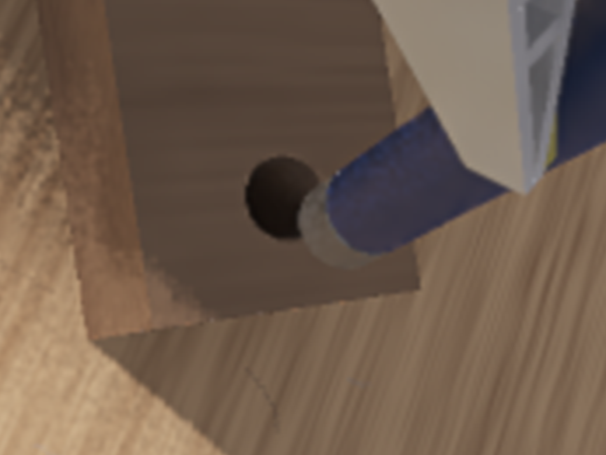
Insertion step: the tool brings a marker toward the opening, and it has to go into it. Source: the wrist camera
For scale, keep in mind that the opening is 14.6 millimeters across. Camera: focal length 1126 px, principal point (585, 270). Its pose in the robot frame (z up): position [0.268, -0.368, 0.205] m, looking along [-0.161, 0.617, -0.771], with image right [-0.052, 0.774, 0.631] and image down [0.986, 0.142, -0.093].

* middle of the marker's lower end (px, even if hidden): (341, 225)
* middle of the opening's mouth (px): (287, 197)
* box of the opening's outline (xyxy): [246, 155, 327, 240]
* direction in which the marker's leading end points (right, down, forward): [-0.55, 0.19, 0.81]
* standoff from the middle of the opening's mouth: 28.4 mm
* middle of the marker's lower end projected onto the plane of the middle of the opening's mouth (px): (263, 246)

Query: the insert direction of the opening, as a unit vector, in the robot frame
[0.00, 0.00, -1.00]

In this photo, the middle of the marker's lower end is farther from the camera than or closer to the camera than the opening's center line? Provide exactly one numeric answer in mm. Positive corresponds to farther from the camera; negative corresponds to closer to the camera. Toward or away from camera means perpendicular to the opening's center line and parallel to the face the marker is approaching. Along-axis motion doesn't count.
-7.1

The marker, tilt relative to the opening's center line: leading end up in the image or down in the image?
down

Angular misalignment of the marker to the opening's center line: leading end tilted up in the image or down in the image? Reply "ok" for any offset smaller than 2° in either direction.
down

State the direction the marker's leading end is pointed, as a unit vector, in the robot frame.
[0.09, 0.11, -0.99]

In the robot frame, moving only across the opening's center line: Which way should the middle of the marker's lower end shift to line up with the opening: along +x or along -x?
-x

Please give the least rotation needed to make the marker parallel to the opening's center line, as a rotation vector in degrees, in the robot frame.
[-6, 5, 0]

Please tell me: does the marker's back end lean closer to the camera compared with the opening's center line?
yes
